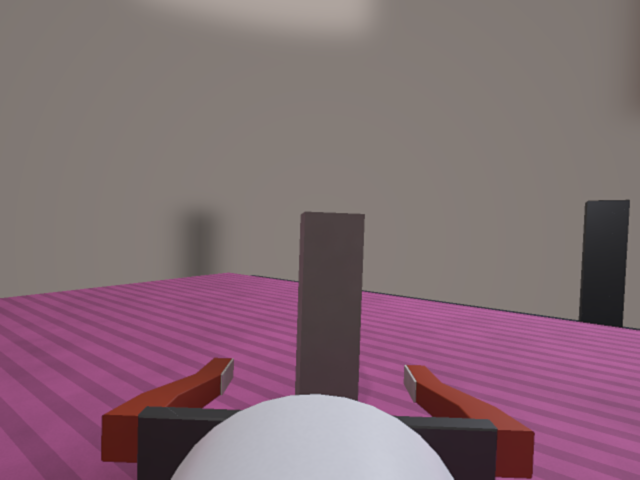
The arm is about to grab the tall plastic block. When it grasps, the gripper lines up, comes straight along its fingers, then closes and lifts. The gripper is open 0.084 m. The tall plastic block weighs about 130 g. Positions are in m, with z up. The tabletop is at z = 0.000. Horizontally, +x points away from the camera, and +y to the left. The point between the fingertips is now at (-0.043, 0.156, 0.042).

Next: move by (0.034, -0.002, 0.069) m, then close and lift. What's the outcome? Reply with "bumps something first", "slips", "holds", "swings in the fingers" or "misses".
holds

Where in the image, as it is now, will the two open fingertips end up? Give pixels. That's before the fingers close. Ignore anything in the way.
(256, 228) and (397, 233)

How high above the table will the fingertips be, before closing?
0.111 m
